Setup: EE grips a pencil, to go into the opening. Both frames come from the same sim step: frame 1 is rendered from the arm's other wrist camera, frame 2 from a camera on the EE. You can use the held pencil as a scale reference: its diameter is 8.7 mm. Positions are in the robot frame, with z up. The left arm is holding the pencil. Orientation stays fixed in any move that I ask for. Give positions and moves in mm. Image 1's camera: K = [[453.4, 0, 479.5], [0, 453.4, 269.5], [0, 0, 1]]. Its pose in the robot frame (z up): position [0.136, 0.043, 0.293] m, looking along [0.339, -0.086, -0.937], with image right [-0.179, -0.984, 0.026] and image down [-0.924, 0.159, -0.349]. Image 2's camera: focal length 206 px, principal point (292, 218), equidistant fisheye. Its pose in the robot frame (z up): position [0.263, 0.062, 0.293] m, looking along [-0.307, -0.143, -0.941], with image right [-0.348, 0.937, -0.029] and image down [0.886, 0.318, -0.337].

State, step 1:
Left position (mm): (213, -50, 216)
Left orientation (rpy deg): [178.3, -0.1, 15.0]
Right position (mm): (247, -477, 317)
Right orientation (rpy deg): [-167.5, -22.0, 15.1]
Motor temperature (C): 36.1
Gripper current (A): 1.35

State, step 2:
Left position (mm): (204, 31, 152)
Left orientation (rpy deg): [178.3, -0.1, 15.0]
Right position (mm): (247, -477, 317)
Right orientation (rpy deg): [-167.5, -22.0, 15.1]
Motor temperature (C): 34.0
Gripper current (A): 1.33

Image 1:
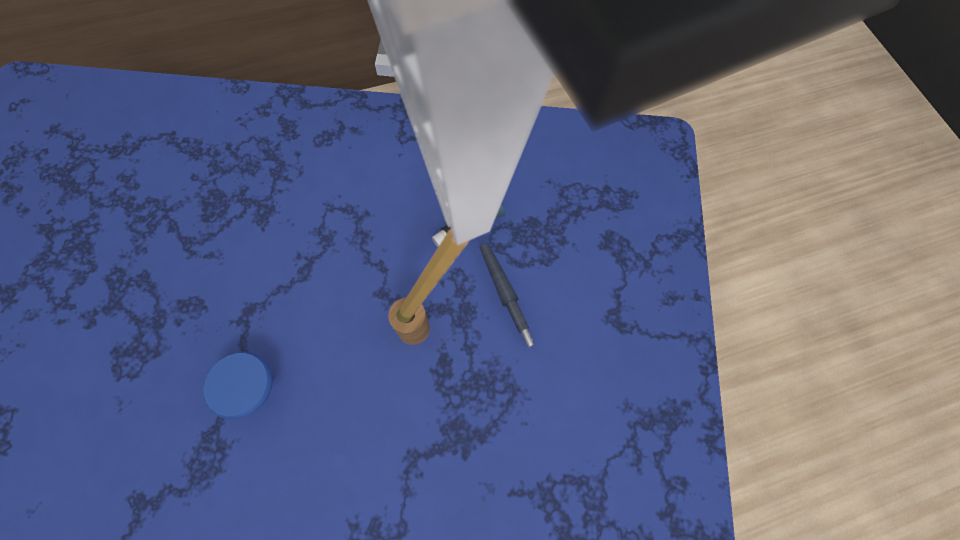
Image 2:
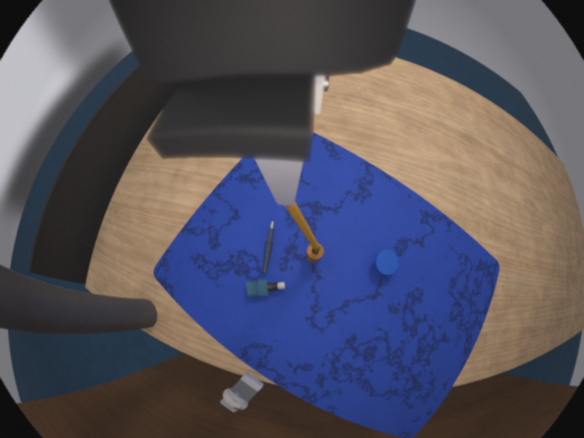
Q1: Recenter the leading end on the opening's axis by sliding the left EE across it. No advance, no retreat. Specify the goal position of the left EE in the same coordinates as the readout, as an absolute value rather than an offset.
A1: (206, 30, 152)
